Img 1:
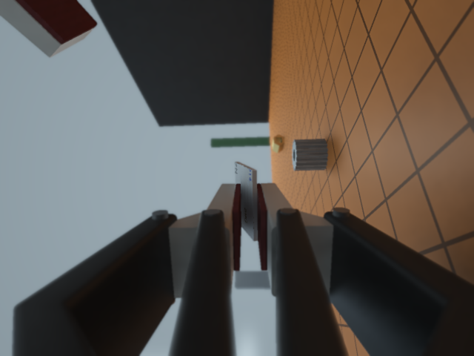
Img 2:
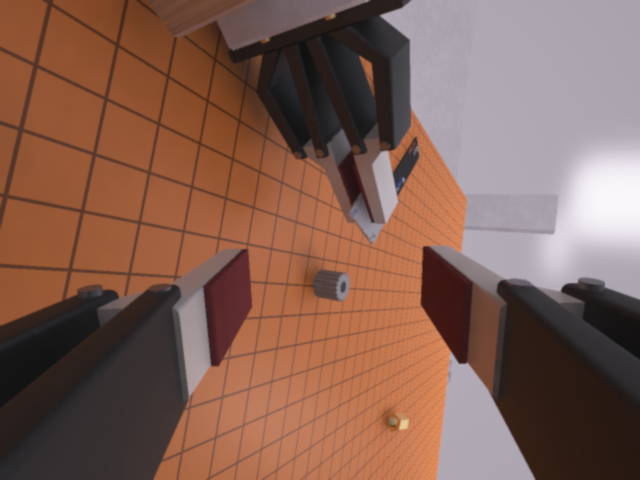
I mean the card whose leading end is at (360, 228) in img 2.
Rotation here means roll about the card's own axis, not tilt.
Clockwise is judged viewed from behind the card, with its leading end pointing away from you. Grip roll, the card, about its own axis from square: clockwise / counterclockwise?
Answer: Clockwise

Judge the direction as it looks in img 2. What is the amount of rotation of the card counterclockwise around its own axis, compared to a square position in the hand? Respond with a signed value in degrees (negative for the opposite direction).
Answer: 20

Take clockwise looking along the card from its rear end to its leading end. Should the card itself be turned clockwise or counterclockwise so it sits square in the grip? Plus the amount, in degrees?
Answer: Counterclockwise, 20°
